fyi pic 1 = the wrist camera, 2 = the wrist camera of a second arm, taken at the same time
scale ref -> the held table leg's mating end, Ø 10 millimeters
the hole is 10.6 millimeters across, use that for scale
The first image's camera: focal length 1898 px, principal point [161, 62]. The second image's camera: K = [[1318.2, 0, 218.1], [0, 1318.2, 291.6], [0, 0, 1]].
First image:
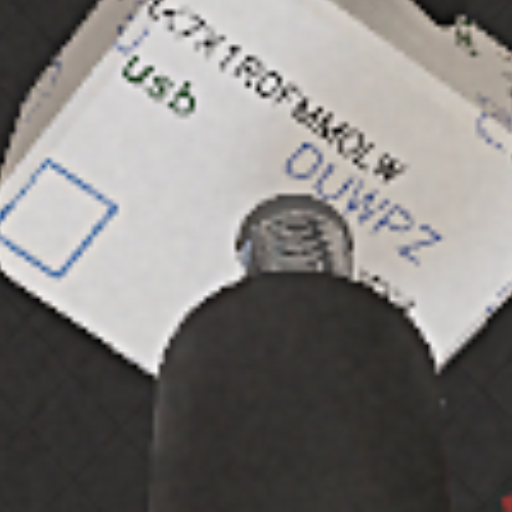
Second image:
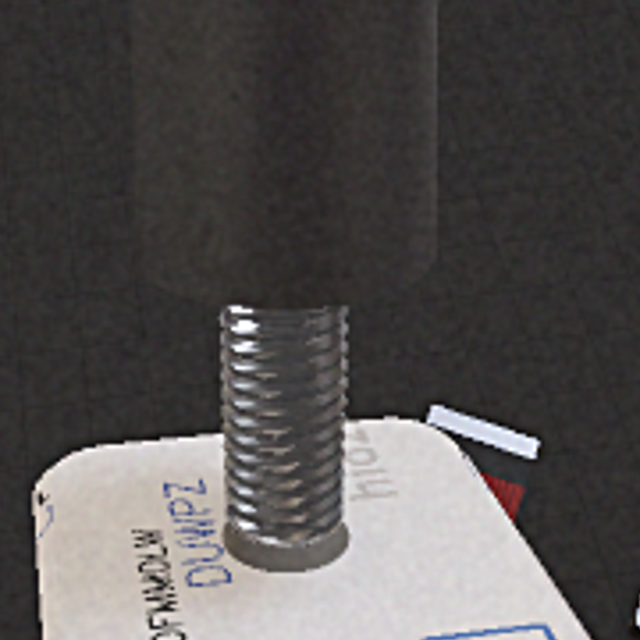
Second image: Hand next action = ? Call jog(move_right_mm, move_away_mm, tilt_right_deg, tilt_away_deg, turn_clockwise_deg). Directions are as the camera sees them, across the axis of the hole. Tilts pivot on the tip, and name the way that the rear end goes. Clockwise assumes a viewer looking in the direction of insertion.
jog(0.1, -0.3, 0, 0, 0)
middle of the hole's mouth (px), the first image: [294, 245]
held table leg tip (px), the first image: [297, 255]
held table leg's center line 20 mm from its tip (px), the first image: [297, 370]
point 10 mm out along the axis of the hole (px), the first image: [294, 299]
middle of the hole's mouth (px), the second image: [285, 535]
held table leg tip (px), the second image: [284, 516]
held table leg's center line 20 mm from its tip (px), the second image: [283, 293]
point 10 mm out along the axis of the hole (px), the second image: [285, 429]
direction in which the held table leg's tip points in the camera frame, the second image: [0.02, 0.92, 0.39]
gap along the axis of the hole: 1.6 mm
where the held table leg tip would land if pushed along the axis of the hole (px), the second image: [284, 533]
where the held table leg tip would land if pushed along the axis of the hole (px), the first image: [297, 247]
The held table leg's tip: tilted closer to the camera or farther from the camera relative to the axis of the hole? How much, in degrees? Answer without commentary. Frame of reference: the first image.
0°
